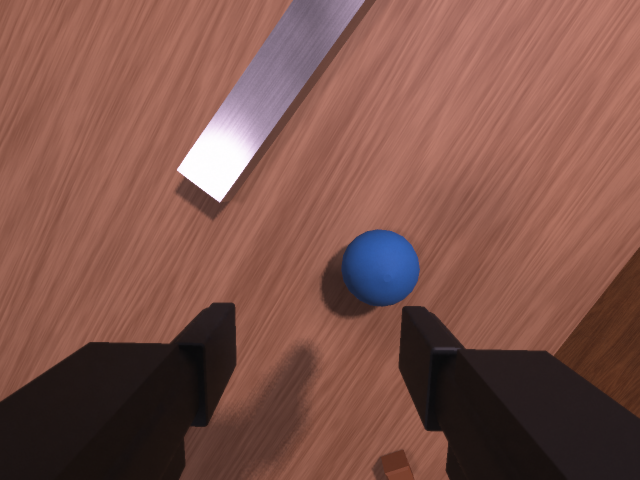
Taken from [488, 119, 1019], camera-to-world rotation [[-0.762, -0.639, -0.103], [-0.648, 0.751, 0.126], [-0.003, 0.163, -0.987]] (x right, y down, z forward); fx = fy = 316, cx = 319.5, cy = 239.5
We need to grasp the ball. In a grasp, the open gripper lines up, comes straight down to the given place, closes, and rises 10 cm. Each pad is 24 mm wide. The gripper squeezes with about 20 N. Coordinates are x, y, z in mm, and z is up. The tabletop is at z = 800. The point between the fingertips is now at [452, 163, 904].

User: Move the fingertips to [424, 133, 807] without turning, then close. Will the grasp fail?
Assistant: No.

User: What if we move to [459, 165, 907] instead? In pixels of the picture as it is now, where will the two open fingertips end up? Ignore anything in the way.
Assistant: [217, 330] and [386, 333]

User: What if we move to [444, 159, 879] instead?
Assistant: [270, 314] and [406, 316]

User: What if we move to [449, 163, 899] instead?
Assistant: [245, 334] and [402, 337]

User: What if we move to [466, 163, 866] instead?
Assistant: [233, 283] and [360, 285]
